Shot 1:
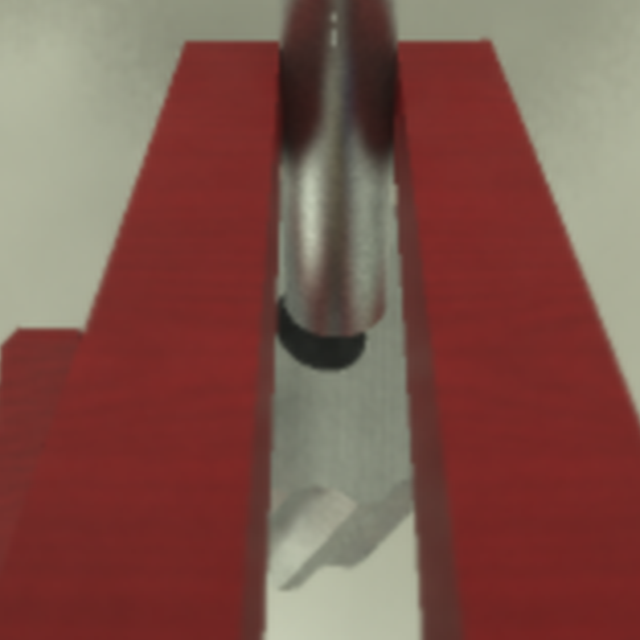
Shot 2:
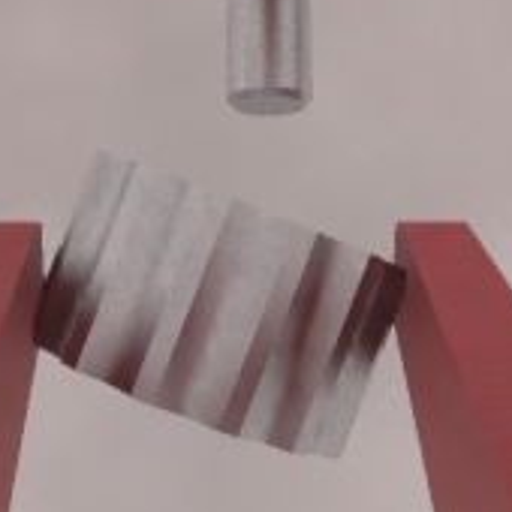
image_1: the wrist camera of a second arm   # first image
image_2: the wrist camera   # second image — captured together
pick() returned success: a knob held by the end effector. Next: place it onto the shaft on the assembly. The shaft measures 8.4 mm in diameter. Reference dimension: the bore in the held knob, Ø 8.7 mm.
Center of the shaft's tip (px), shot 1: x=336, y=305
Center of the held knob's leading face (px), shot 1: x=320, y=327
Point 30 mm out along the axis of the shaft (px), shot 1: x=335, y=524
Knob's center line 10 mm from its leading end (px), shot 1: x=280, y=381
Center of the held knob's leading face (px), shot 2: x=253, y=211
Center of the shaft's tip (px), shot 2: x=269, y=106
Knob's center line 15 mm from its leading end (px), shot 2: x=199, y=352
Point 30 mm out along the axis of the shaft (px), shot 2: x=272, y=420
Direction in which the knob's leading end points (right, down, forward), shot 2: [0.36, -0.93, 0.04]
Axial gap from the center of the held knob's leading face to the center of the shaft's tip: 0.91 cm
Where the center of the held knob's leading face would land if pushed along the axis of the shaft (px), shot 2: x=253, y=122
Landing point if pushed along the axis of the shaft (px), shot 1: x=319, y=253

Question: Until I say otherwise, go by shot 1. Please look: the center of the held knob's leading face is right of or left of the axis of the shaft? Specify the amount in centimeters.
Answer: Left, 0.14 cm

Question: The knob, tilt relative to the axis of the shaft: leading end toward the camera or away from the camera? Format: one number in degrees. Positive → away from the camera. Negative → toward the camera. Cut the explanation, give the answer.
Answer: -11

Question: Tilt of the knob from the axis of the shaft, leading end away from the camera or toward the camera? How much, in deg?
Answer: Toward, 11°

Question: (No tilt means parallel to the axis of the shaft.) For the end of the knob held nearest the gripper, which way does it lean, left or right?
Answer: left

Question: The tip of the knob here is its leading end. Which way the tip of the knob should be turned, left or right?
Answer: It should be turned to the left.

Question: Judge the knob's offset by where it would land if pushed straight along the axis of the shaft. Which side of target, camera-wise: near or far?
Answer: Far.

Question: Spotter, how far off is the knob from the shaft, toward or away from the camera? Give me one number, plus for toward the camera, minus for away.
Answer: -5.9 mm

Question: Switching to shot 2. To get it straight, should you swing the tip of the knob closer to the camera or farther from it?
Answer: farther

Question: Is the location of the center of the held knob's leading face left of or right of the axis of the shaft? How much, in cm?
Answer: Left, 0.16 cm

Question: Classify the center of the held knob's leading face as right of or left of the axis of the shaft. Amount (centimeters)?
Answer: Left, 0.16 cm
